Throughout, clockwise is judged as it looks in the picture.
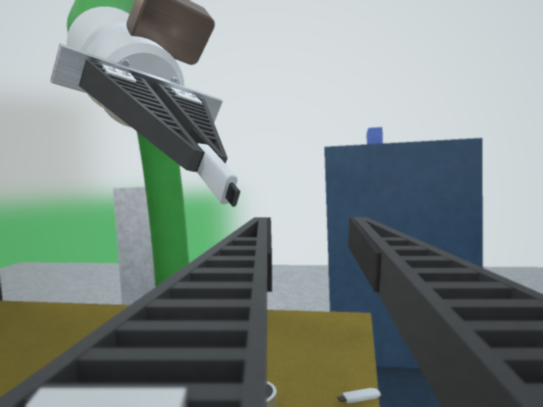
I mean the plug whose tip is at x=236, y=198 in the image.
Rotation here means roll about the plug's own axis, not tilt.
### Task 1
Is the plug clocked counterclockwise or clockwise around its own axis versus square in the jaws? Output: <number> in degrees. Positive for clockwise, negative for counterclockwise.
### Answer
-8
